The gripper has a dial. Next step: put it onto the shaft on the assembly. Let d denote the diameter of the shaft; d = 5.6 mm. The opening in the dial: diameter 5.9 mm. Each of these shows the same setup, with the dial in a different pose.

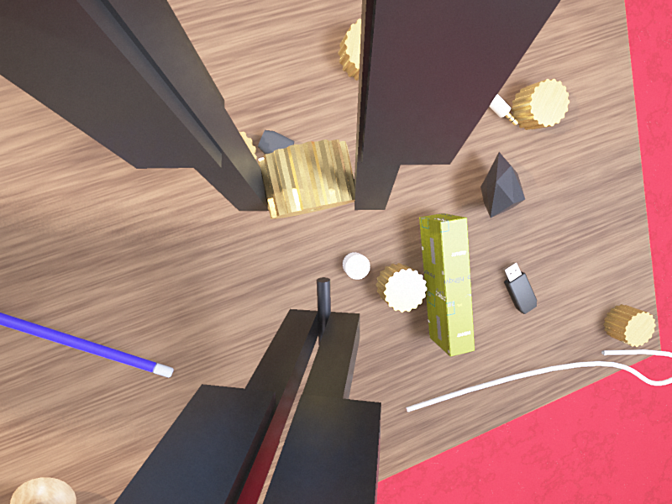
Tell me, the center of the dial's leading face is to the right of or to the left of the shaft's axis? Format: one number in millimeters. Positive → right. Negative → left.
-2.4
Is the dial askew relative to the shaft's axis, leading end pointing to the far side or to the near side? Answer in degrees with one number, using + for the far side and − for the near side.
-14
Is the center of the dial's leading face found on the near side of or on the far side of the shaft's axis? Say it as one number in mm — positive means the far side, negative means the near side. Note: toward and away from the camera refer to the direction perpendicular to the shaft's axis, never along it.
1.9
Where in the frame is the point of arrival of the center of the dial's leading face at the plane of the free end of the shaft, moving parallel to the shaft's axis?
(317, 278)
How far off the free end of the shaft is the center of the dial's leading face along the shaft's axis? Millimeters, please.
28.2 mm

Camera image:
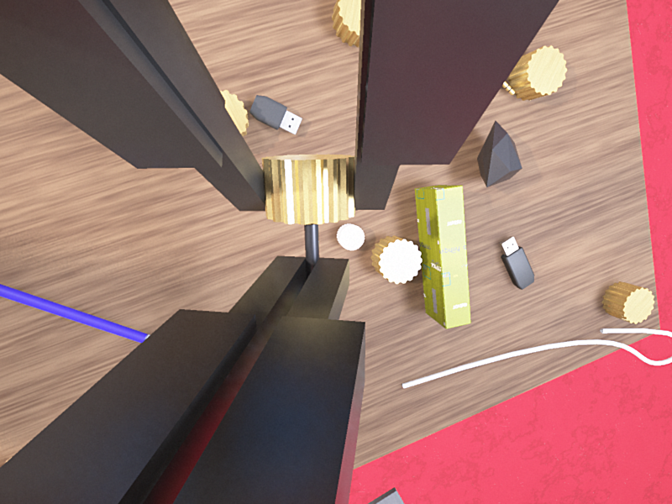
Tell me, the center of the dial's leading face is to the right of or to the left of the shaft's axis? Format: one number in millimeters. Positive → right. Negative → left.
0.0
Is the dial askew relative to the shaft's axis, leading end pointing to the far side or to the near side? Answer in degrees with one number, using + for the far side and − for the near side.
0
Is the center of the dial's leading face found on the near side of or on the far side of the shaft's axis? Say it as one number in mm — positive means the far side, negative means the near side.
0.0
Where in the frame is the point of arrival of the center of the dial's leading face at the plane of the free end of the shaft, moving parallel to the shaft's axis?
(311, 223)
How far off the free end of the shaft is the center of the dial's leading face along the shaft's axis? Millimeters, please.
3.6 mm

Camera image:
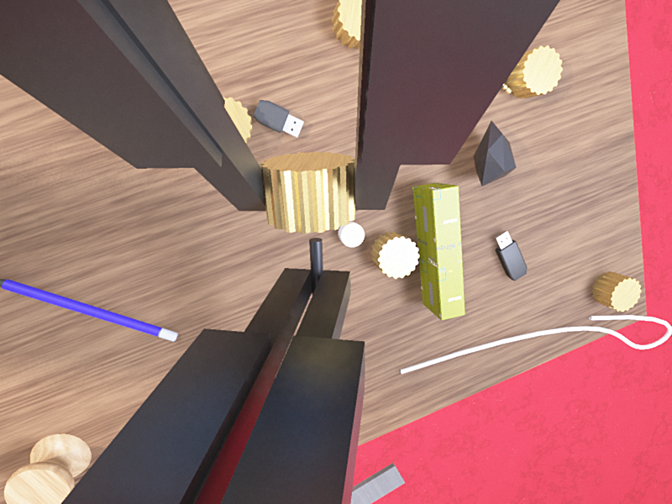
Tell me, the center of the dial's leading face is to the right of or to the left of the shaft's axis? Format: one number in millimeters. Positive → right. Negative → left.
-1.2
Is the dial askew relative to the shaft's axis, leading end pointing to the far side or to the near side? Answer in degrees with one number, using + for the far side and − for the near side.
4
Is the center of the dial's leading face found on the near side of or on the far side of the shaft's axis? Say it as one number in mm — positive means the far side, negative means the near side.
-9.9
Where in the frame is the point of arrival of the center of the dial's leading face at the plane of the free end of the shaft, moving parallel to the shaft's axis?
(313, 248)
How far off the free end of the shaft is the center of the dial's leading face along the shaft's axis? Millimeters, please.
13.1 mm

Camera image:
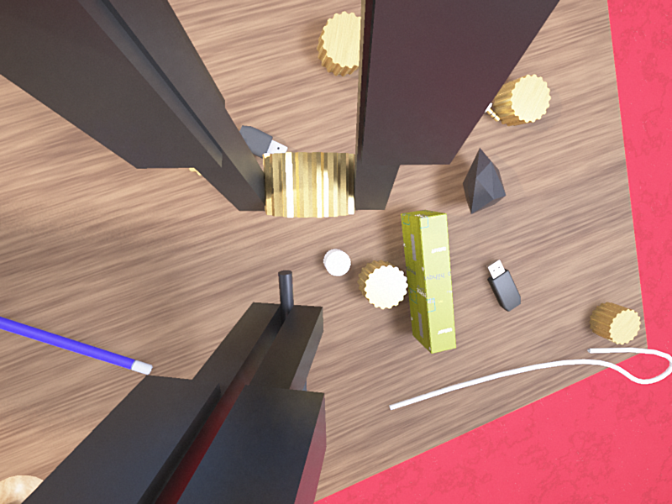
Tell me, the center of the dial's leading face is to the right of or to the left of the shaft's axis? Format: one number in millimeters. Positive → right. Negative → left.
10.9
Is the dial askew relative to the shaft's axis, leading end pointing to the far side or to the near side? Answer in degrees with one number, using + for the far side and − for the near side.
-5
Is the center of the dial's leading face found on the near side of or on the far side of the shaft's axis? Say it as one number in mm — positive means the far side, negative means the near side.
1.5
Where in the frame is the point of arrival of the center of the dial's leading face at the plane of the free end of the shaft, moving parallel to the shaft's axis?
(312, 269)
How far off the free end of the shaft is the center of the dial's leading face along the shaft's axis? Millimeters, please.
23.4 mm

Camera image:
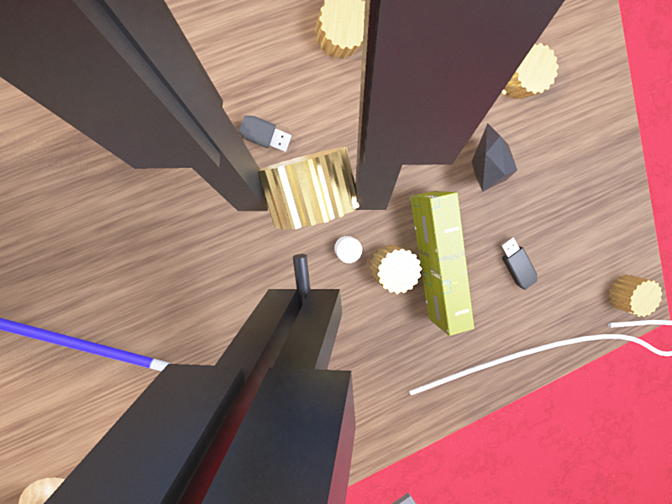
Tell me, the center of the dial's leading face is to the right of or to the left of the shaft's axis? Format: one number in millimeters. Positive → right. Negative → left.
8.2
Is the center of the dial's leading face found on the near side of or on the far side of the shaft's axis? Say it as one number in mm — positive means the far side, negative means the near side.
3.7
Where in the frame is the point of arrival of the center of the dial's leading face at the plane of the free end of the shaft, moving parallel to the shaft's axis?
(320, 251)
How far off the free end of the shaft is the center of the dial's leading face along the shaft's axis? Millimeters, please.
15.0 mm

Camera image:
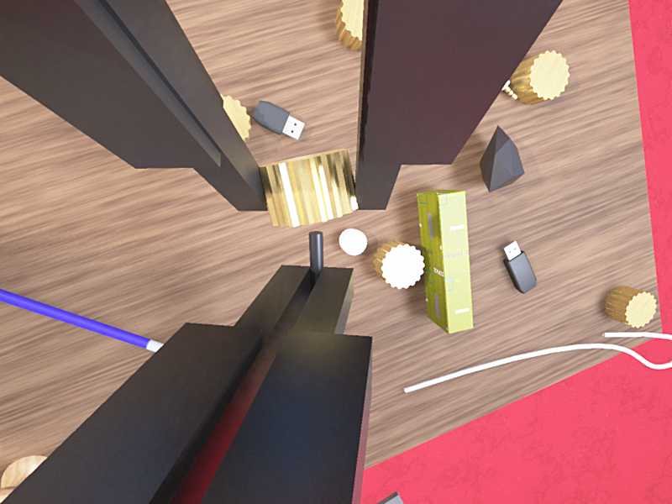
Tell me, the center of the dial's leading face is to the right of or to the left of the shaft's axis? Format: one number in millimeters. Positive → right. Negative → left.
0.0
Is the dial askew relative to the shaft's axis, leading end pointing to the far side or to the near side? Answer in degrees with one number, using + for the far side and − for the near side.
-1
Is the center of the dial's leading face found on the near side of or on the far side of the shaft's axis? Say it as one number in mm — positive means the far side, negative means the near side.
1.2
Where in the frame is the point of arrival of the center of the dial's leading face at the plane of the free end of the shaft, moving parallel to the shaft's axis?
(315, 232)
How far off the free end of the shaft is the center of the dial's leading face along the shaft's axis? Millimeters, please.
7.2 mm

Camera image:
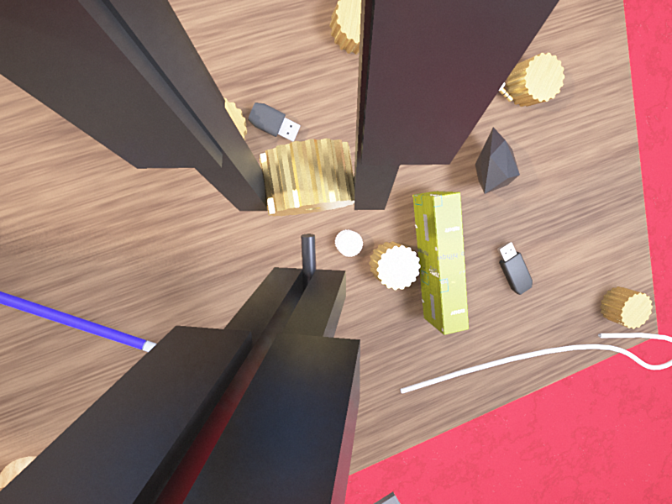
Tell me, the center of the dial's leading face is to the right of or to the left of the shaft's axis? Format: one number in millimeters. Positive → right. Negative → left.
2.5
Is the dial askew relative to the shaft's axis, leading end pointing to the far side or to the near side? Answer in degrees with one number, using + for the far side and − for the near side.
-16
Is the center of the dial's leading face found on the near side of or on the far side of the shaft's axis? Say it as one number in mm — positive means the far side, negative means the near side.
-0.5
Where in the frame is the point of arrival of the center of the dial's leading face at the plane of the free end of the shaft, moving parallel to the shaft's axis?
(314, 235)
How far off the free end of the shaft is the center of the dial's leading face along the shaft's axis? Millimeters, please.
10.6 mm

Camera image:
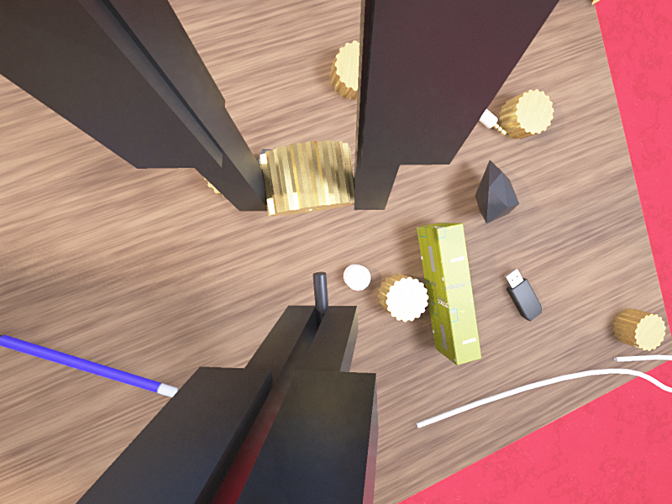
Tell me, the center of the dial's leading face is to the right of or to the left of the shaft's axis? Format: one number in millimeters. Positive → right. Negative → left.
-0.6
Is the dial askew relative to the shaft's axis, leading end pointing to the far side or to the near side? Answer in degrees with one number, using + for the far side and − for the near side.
-9
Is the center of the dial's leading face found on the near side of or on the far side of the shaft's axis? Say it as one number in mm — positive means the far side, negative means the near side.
-4.7
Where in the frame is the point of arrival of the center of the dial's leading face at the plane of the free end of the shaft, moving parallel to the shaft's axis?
(318, 277)
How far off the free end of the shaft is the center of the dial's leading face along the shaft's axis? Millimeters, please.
26.9 mm
